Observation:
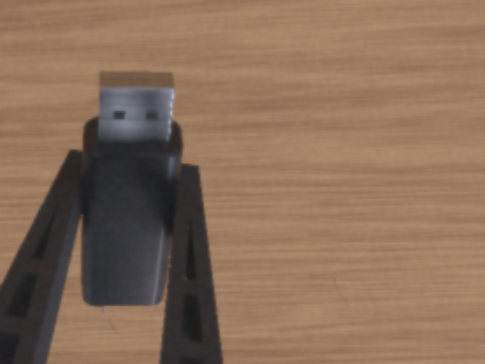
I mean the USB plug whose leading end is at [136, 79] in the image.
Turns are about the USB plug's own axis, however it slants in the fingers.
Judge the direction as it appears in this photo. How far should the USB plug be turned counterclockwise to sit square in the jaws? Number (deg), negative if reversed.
-9

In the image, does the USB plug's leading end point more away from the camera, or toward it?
Toward

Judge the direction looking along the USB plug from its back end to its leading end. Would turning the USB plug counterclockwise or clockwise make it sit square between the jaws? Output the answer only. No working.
Counterclockwise

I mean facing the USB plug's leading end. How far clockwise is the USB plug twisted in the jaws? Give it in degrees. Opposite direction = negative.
-9
